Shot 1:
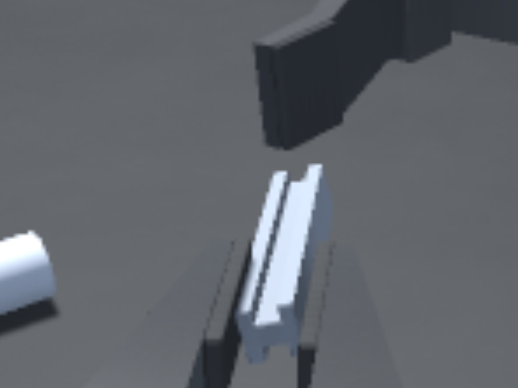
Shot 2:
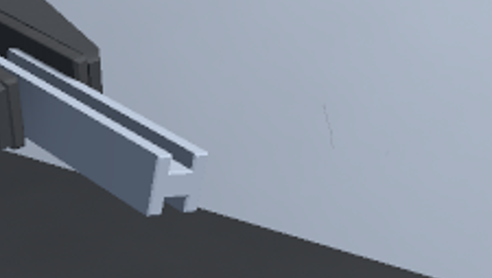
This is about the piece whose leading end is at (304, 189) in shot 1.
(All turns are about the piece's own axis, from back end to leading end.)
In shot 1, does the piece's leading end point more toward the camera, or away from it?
away
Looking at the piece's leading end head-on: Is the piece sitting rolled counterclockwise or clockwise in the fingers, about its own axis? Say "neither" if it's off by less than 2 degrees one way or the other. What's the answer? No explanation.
clockwise
